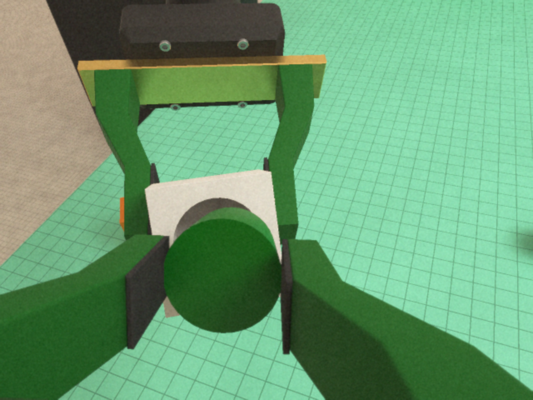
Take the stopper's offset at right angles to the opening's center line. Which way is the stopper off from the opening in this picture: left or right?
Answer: right
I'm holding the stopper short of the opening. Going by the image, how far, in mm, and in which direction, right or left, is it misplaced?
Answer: 3.4 mm, right
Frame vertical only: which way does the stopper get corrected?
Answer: Toward the top
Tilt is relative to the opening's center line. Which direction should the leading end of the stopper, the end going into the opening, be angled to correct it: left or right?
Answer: left
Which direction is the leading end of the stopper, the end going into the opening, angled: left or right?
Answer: right
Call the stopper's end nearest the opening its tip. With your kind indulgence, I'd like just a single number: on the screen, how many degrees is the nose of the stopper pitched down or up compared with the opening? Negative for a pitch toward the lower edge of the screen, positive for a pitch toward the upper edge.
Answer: +3.9°
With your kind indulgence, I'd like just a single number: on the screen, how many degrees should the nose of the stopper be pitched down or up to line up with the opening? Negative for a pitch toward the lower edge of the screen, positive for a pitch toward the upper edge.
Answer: -3.9°
